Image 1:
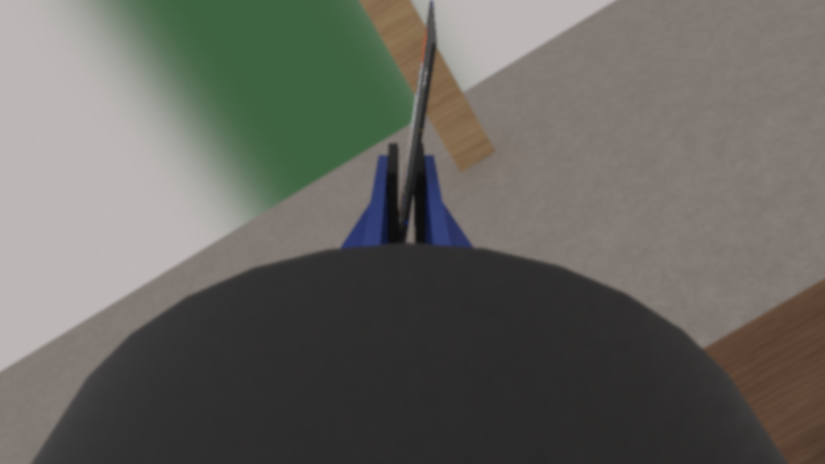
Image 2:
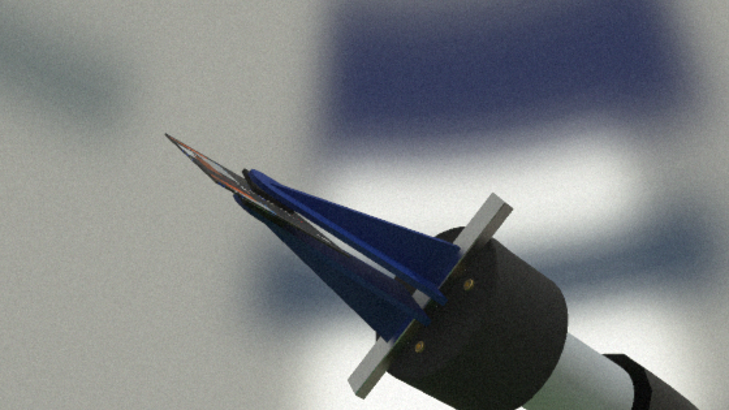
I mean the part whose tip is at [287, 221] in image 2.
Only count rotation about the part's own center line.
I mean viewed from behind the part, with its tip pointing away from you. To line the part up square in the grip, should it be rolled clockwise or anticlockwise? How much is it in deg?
2 deg anticlockwise

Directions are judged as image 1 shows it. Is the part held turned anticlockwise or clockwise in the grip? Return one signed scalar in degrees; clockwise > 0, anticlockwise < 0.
2

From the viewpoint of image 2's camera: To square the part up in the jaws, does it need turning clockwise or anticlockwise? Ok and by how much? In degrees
2 deg clockwise

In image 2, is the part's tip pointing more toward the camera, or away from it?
Toward

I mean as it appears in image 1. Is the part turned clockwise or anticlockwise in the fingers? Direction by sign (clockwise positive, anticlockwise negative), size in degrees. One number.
2
